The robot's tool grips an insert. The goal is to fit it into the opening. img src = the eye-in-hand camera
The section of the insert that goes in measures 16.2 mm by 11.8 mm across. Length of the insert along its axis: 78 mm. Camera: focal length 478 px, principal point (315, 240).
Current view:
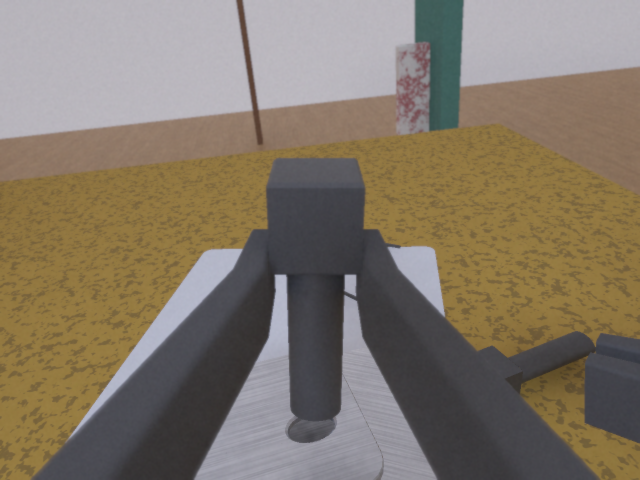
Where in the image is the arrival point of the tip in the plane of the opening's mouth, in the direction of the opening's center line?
(321, 452)

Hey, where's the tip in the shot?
(315, 407)

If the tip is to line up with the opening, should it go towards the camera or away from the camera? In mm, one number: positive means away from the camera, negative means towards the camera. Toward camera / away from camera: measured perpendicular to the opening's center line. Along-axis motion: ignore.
+12.2

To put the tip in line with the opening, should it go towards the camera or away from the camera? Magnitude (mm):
12.2 mm away

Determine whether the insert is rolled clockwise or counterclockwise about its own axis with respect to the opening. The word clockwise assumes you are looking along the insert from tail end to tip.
clockwise

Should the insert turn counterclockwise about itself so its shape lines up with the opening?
yes

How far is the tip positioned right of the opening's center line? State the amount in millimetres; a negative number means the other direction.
+2.3

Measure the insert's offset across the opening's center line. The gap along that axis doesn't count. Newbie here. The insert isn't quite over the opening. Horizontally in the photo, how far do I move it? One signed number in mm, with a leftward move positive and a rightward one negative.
+2.3 mm

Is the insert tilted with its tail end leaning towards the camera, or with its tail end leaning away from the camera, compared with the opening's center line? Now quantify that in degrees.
1° away

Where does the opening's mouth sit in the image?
(311, 425)

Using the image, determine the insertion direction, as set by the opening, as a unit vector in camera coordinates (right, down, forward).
[0.09, 0.89, 0.45]

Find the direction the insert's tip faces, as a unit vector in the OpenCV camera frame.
[0.00, 0.90, 0.43]

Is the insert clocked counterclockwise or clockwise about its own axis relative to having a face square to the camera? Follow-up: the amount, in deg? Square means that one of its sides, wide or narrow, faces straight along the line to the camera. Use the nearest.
0°

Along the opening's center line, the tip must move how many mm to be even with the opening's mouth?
21.1 mm
